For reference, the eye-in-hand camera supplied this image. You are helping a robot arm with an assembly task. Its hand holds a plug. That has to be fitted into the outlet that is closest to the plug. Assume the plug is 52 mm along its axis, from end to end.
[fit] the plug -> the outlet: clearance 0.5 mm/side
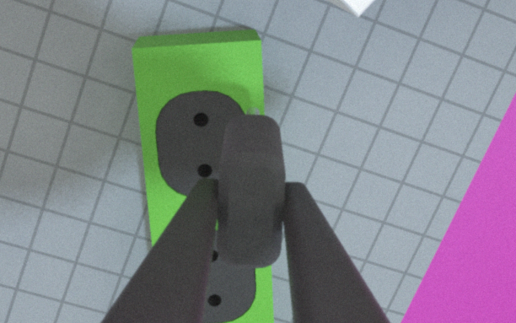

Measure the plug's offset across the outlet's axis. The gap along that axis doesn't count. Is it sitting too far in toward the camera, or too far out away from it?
Too far in toward the camera

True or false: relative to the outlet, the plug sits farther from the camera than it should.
False

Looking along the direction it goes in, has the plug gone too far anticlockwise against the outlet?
No

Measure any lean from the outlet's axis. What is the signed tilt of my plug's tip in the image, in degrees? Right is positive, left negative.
5°

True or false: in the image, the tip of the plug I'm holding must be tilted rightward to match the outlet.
False

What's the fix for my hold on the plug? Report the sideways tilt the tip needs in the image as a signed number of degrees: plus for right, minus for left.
-5°

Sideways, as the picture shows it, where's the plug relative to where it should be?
Too far right
